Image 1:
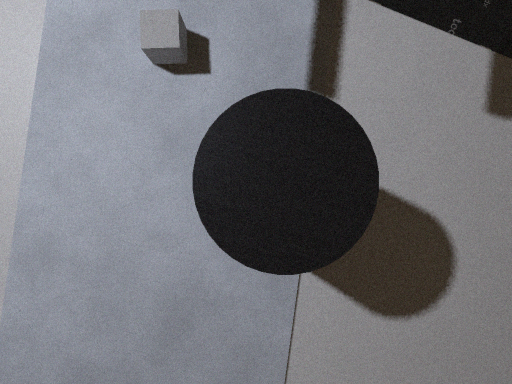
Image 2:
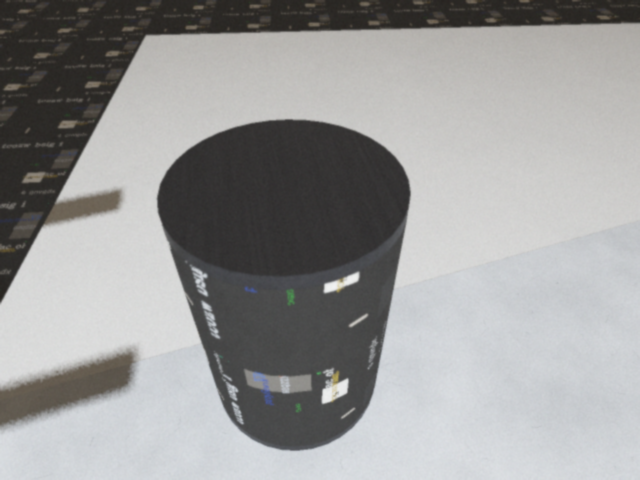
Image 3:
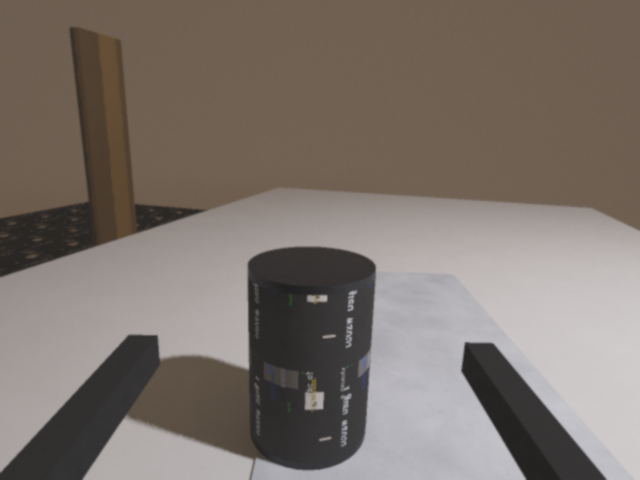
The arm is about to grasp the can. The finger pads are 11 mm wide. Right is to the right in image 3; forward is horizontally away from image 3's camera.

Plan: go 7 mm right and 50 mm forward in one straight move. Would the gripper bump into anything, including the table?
No
